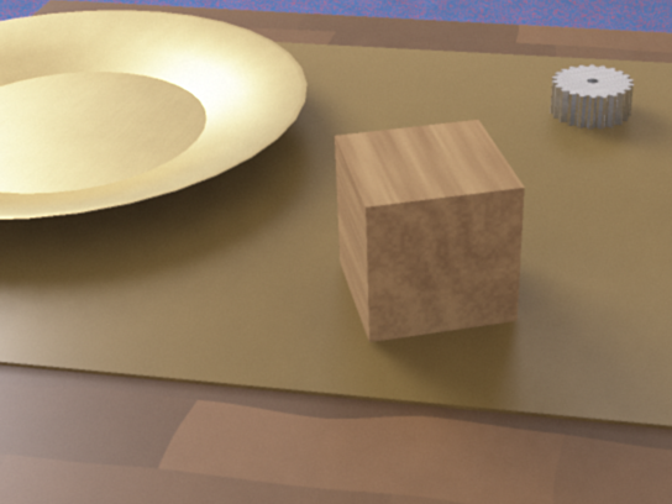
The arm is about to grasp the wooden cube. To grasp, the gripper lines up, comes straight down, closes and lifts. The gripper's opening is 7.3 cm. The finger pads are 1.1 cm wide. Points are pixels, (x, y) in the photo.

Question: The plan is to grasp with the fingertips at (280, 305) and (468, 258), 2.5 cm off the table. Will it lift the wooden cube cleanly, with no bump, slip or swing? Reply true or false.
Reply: false
